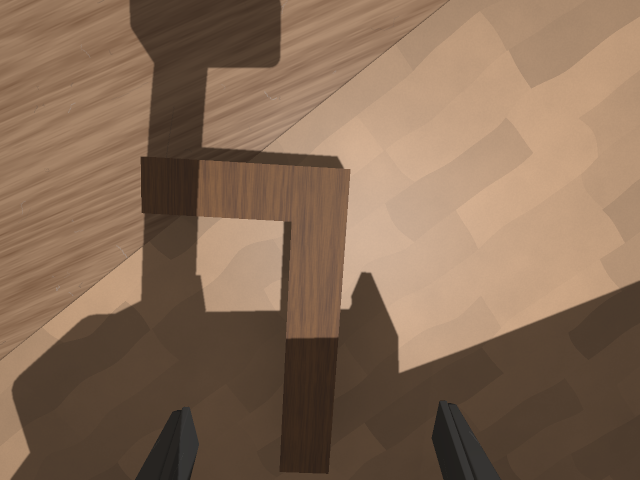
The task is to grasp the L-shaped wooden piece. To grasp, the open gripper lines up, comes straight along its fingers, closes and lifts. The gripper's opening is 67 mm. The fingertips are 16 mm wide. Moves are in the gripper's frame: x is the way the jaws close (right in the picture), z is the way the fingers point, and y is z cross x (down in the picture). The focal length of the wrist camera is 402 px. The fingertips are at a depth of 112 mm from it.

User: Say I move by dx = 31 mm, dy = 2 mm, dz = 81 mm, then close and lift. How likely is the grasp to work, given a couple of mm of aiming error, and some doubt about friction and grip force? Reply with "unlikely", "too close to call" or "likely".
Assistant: unlikely

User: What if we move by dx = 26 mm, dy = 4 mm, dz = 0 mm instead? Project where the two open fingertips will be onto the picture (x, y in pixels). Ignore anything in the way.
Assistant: (288, 432) and (521, 426)

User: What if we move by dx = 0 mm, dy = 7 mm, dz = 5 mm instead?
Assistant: (203, 424) and (426, 418)

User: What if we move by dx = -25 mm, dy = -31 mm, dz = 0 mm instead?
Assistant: (67, 344) and (348, 338)

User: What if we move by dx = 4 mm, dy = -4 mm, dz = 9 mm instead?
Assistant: (214, 389) and (441, 383)

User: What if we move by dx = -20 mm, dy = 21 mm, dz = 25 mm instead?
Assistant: (164, 401) and (352, 397)

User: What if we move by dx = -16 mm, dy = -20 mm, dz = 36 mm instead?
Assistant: (162, 288) and (365, 284)

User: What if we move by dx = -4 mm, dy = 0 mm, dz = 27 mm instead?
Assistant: (203, 353) and (402, 348)
